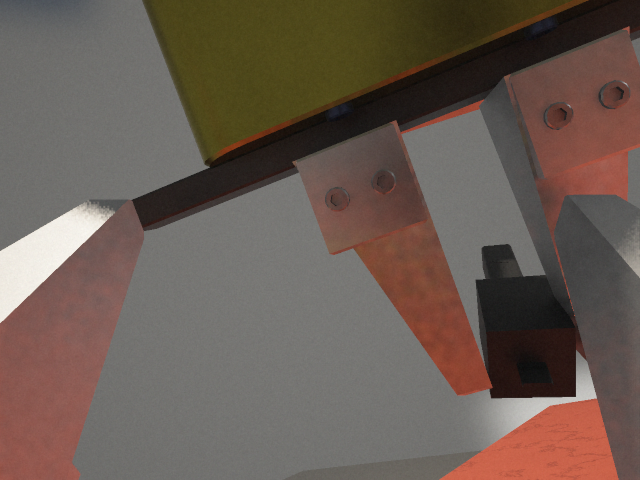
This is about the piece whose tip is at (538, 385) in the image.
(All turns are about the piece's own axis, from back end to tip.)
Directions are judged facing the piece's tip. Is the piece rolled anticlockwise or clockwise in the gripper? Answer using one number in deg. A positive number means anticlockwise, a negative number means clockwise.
-13
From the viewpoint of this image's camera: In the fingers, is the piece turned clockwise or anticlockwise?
clockwise
